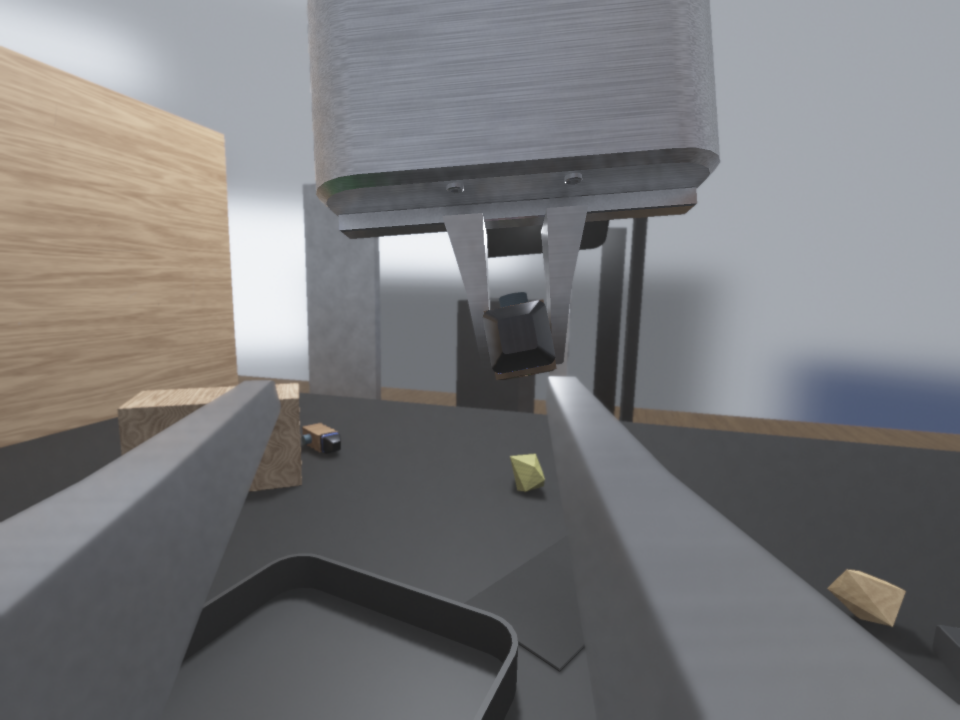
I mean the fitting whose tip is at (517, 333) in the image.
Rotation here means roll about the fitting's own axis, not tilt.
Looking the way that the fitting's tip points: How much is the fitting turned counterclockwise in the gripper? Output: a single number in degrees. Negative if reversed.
-7
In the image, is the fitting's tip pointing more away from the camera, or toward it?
toward
